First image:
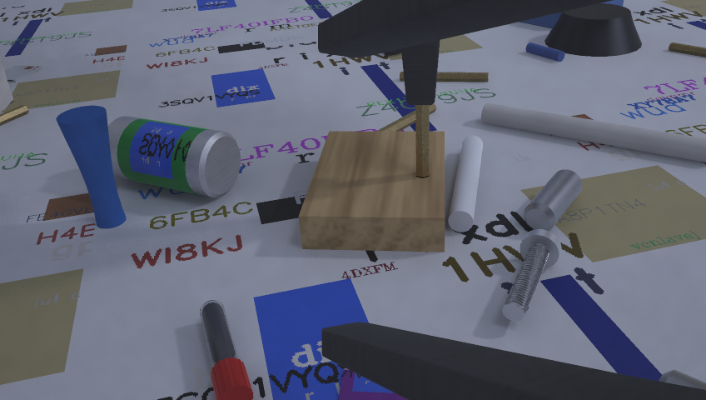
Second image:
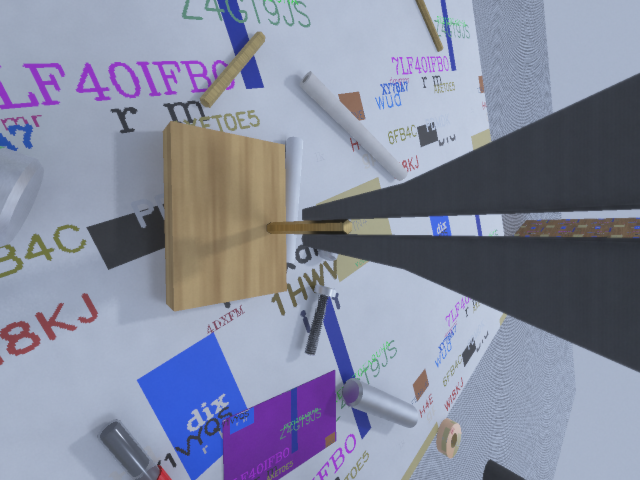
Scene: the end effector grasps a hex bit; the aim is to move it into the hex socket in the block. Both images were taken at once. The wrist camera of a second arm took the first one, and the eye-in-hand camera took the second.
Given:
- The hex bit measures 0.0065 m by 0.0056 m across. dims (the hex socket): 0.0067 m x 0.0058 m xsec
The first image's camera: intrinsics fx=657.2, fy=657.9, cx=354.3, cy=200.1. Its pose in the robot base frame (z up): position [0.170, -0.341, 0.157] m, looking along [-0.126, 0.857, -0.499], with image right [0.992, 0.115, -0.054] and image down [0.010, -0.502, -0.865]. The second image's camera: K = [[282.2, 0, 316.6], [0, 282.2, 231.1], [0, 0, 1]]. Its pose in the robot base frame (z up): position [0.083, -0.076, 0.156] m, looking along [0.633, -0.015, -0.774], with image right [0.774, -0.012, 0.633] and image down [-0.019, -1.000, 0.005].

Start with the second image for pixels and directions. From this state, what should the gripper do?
It's lined up and straight, so guide it straight in.
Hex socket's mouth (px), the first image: (422, 174)
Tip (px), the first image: (422, 174)
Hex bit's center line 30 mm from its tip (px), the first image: (422, 113)
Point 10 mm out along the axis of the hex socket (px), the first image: (422, 155)
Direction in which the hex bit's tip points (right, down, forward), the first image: [0.05, 0.87, 0.50]
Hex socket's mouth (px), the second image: (271, 228)
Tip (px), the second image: (271, 228)
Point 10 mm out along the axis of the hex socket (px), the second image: (280, 227)
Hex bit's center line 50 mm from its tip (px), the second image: (330, 227)
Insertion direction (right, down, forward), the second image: [-0.63, 0.00, 0.77]
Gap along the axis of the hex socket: 0 mm
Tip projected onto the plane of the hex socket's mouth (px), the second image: (271, 228)
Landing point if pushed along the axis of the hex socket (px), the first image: (422, 174)
